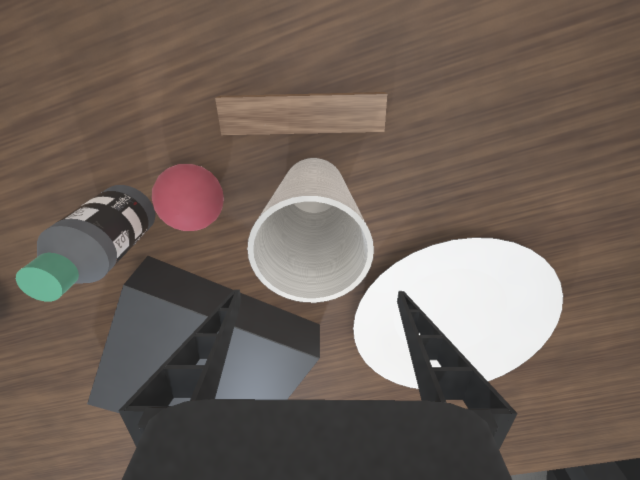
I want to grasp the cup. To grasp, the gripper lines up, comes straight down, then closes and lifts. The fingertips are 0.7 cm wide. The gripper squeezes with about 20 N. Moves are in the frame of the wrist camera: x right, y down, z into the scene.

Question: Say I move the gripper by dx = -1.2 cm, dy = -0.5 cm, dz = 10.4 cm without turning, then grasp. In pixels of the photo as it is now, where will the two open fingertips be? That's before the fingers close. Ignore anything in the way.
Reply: (257, 266) and (351, 267)

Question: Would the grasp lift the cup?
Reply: No

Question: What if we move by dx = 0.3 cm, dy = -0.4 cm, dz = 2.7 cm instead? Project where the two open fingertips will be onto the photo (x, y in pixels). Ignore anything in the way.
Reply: (257, 278) and (391, 279)

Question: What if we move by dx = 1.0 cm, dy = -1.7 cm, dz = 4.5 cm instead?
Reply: (275, 254) and (397, 255)

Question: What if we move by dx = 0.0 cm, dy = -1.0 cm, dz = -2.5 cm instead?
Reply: (225, 280) and (412, 282)

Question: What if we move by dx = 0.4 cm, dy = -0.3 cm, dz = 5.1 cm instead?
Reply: (266, 275) and (384, 276)

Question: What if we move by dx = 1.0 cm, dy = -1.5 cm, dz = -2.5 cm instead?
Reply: (249, 267) and (436, 269)

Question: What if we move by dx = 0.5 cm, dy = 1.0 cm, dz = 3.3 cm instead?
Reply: (263, 303) and (393, 304)

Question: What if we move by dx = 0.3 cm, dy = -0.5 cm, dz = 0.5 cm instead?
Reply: (250, 283) and (401, 284)

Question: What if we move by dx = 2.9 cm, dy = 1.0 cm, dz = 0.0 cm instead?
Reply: (301, 316) and (458, 317)
